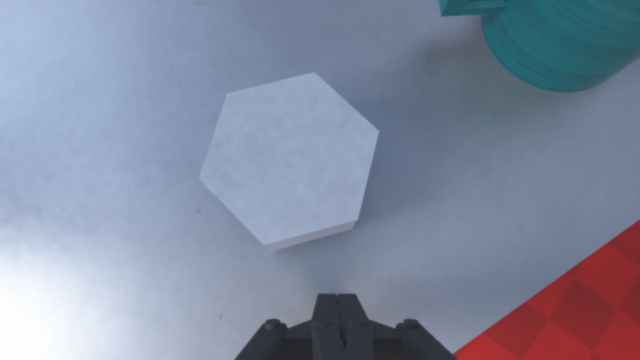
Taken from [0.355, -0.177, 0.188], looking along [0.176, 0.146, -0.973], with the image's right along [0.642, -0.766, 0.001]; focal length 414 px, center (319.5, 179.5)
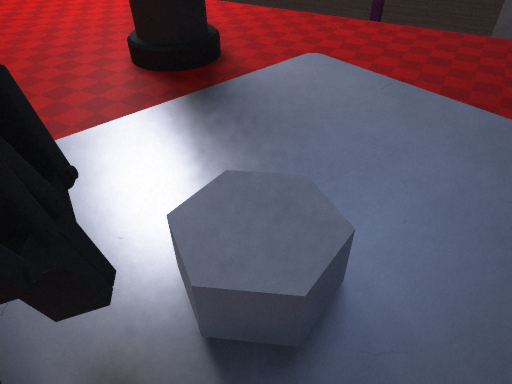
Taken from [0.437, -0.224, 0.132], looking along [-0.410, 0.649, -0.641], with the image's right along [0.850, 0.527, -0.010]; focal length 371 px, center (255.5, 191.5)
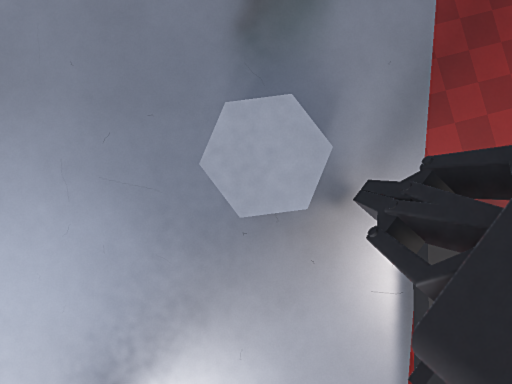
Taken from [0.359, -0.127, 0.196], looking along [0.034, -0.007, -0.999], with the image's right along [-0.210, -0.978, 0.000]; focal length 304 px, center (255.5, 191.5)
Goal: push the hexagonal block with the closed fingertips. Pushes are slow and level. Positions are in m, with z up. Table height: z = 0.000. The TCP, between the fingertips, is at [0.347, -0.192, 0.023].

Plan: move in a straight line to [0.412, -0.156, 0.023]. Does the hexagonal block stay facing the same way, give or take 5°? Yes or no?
No

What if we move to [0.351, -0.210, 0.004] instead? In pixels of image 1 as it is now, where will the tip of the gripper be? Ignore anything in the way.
[373, 337]

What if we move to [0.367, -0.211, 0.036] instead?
[417, 314]
